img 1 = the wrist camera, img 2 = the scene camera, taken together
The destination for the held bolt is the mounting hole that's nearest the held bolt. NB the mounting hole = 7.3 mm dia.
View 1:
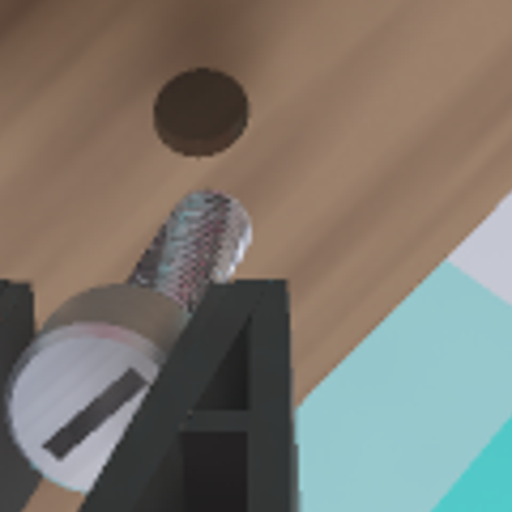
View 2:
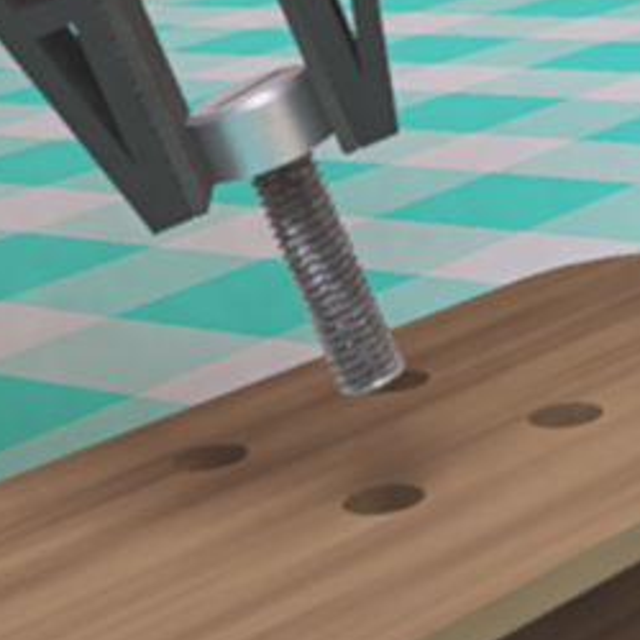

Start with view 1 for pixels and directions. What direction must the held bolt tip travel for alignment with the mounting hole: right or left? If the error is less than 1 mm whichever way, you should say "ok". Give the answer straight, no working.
ok

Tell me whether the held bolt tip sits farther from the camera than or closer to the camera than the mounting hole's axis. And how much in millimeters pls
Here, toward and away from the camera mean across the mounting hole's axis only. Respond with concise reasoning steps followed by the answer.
View 1: tip at (211, 225), mounting hole at (201, 113)
View 2: tip at (372, 379), mounting hole at (384, 499)
Let g be the gap along the axis, d the offset away from view 1's camera, and s the offset to the right in view 1
s ≈ 0.1 mm
In view 1 it looks 8.1 mm out along the axis: 0.35 g + 0.94 d = 8.1
In view 2 it looks 10.0 mm out along the axis: 0.94 g - 0.34 d = 10.0
Solving: g = 12.1 mm, d = 4.1 mm
Answer: 4.1 mm farther

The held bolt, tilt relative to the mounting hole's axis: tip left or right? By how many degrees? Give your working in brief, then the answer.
Tip at (211, 225)
20 mm back along its center line: (129, 357)
If it were straight, that would be at (222, 350)
The difference has a component of 93.3 px left
At about 16.34 px/mm, that's 93.3 / 16.34 = 5.7 mm
Its rear end leans asin(5.7 / 20) = 17° that way, so its tip points right
Answer: 17 deg right
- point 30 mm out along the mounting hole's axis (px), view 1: (215, 277)
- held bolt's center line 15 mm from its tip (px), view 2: (304, 220)
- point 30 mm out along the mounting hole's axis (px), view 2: (349, 163)
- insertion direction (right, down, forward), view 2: [0.08, 0.99, 0.12]
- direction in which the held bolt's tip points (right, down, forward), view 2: [0.36, 0.92, 0.16]
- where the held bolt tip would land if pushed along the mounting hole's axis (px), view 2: (386, 516)
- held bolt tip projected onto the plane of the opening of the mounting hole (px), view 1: (206, 162)
